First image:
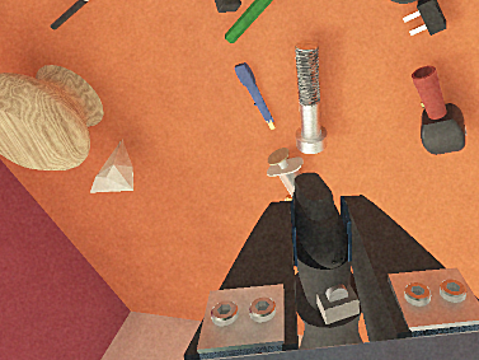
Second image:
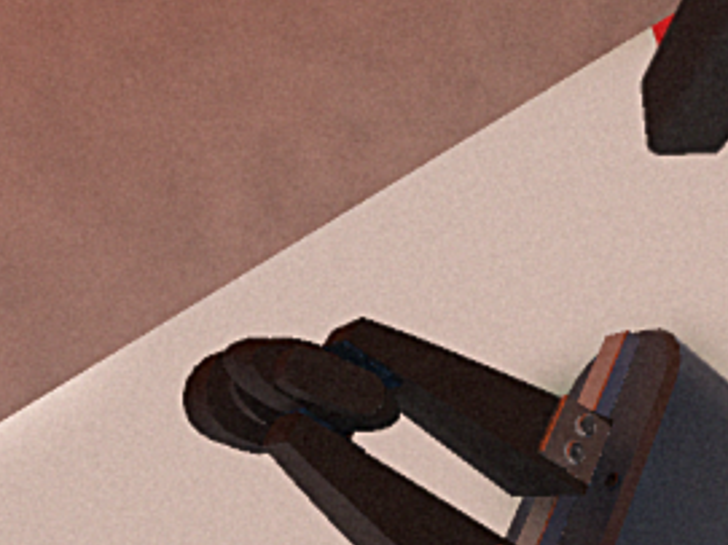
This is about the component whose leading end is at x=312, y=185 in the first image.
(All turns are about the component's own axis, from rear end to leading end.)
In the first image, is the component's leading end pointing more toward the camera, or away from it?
toward
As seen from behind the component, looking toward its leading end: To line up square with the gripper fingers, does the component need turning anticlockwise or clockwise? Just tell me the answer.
anticlockwise
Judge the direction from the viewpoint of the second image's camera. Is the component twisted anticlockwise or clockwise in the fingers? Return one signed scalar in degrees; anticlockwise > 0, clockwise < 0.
12.1
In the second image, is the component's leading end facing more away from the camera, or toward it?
toward
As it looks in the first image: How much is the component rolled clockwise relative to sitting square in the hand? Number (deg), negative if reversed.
-12.1
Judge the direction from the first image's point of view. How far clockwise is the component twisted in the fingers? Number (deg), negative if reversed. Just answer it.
-12.1
